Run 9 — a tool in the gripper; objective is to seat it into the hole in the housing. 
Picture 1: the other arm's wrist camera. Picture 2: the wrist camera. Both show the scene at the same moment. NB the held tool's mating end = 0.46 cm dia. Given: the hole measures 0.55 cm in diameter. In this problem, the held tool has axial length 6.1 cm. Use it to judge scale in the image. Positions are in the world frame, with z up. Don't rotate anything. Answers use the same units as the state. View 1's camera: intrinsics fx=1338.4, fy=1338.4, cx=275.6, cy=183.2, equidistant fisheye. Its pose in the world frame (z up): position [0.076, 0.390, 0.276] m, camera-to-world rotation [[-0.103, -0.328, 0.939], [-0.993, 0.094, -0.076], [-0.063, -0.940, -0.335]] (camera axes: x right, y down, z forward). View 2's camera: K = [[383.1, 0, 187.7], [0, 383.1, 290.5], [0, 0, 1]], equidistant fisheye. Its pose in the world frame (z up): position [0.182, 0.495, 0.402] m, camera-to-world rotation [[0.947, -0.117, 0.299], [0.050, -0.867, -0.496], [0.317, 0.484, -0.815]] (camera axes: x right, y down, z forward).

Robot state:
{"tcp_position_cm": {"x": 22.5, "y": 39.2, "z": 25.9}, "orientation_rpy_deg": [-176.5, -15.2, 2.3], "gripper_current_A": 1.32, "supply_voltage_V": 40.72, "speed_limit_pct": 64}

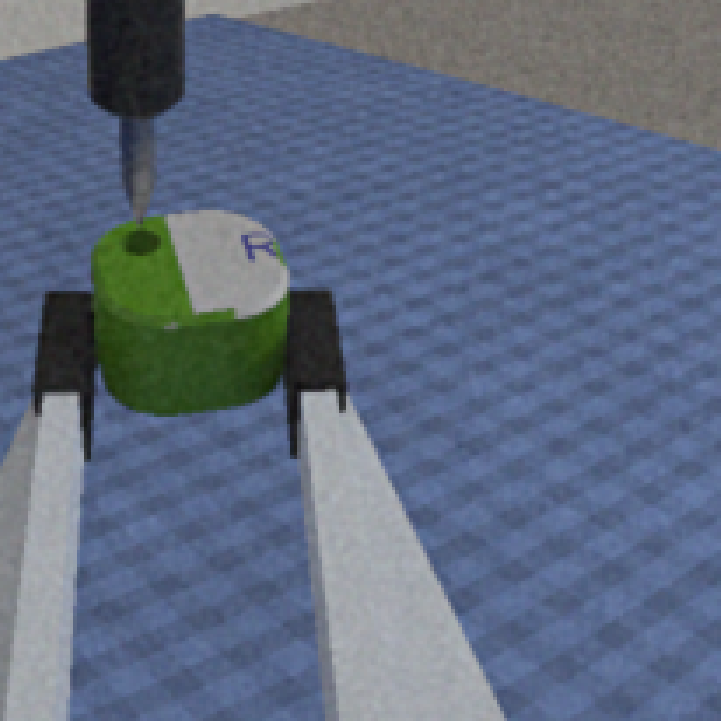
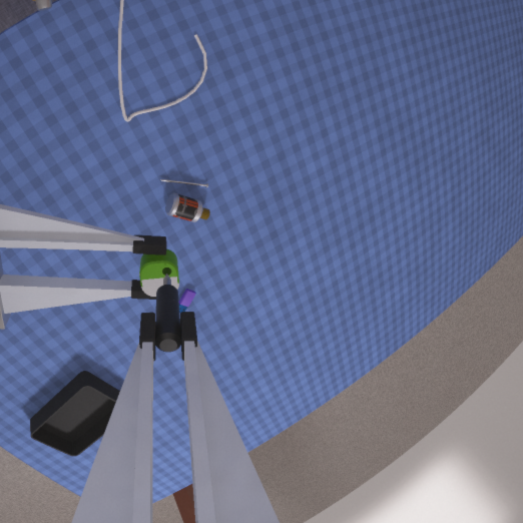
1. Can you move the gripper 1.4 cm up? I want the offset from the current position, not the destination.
{"x": 0.0, "y": 0.0, "z": 1.4}
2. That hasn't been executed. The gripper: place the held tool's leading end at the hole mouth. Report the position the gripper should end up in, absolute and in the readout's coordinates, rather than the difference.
{"x": 22.6, "y": 39.2, "z": 25.6}
